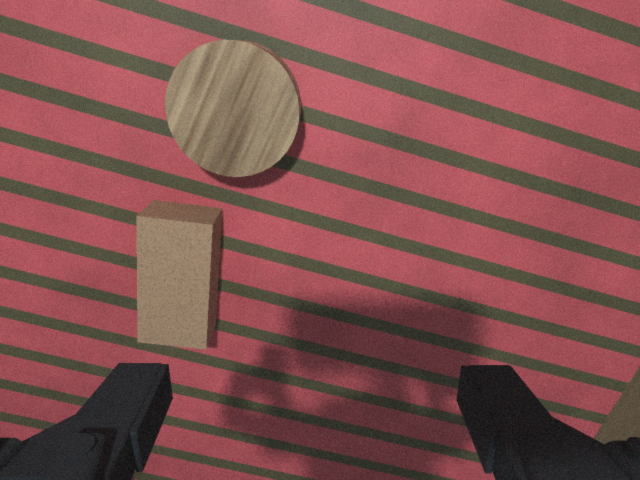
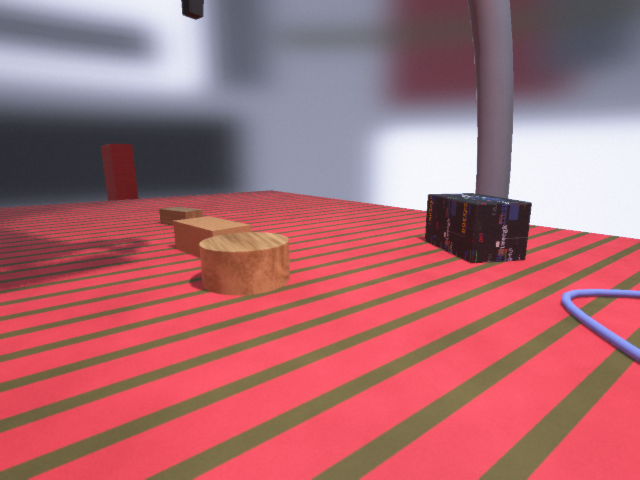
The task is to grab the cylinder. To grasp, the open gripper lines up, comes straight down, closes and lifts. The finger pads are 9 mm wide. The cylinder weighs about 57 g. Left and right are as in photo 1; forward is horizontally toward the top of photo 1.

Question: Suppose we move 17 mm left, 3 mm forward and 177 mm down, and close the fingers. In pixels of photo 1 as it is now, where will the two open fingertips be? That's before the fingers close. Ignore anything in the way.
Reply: [229, 169] and [341, 170]

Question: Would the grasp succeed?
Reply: No.

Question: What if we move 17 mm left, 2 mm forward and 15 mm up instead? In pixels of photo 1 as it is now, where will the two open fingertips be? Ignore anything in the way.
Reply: [54, 423] and [391, 425]

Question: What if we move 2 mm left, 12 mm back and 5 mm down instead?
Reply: [176, 411] and [440, 412]

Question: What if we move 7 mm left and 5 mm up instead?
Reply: [129, 397] and [431, 399]
